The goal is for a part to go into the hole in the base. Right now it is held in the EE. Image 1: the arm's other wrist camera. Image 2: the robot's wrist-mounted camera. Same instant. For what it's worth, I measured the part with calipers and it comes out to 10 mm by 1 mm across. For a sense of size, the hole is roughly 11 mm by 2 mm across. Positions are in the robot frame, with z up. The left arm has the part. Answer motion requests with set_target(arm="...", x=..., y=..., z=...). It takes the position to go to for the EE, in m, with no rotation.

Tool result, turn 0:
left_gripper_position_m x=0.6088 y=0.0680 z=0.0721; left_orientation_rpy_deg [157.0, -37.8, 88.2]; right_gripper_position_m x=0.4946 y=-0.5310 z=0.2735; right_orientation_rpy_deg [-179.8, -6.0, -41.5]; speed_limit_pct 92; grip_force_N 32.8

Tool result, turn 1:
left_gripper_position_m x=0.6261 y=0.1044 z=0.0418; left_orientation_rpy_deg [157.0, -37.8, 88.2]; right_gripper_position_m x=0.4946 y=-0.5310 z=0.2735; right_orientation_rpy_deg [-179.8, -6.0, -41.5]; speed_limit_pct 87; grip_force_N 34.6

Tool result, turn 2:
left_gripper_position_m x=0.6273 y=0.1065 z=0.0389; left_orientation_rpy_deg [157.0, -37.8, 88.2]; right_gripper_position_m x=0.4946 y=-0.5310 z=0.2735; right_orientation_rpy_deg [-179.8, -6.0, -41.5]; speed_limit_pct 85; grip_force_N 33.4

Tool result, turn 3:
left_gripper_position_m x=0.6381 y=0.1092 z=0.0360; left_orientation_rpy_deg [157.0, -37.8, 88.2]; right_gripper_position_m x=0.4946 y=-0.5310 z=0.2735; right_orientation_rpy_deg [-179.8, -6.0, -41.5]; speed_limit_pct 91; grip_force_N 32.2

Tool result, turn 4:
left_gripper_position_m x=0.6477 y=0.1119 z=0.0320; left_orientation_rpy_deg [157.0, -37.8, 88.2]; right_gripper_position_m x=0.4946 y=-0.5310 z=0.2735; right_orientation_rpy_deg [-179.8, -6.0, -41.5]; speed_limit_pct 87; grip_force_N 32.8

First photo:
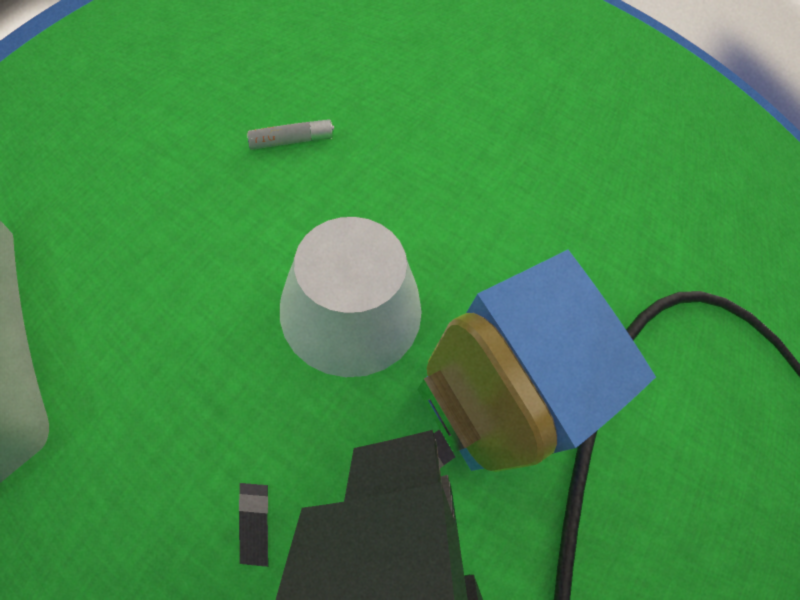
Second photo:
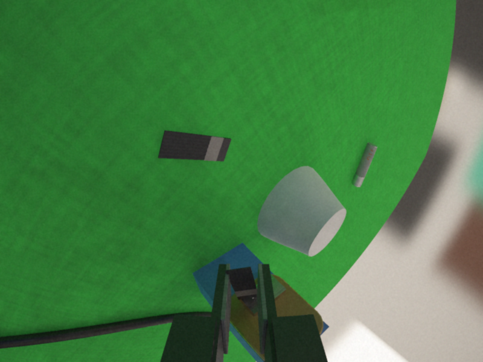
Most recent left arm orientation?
[157.0, -37.8, 88.2]
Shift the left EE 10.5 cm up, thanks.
set_target(arm="left", x=0.6477, y=0.1119, z=0.1370)
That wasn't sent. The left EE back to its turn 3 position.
set_target(arm="left", x=0.6381, y=0.1092, z=0.0360)
